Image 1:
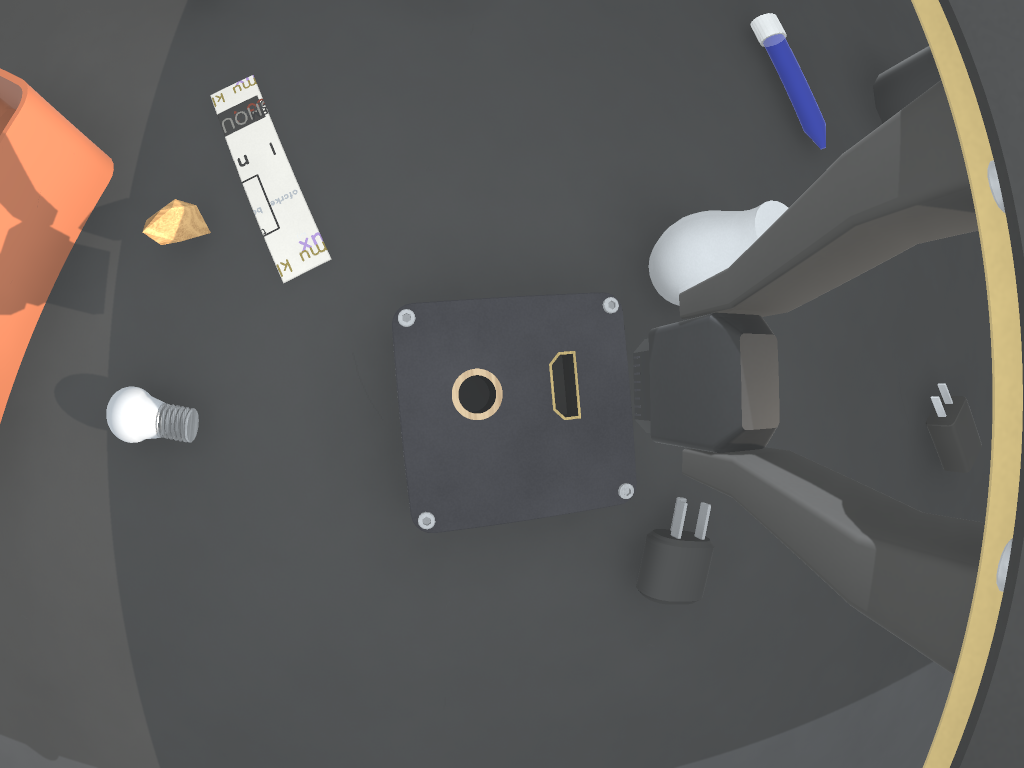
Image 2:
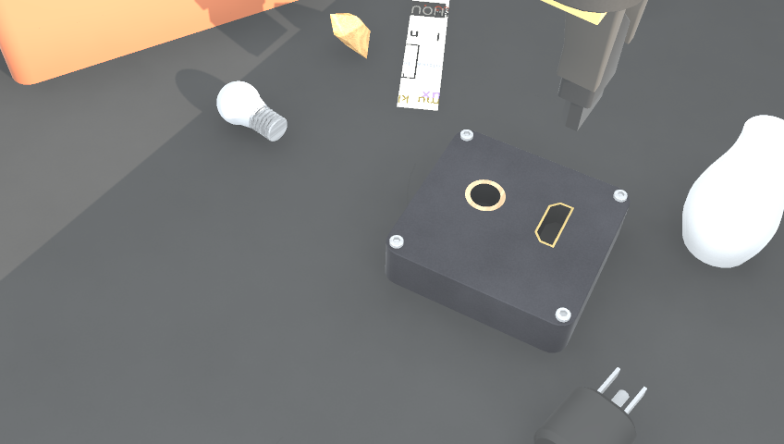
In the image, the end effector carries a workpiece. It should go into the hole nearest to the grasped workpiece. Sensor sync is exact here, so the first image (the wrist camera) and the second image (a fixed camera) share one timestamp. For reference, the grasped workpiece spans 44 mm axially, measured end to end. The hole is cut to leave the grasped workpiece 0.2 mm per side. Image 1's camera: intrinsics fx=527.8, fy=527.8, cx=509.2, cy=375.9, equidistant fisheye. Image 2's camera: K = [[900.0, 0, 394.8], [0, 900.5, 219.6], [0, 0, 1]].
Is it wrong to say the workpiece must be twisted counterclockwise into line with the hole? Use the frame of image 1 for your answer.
No

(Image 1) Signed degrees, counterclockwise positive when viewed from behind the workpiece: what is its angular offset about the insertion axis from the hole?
-4

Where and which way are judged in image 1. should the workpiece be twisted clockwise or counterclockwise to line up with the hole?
counterclockwise

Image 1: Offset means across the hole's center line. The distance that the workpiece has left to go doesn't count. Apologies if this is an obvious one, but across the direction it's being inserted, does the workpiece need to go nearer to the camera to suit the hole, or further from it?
further

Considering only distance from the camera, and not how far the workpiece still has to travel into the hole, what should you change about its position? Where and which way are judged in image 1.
Move it farther from the camera
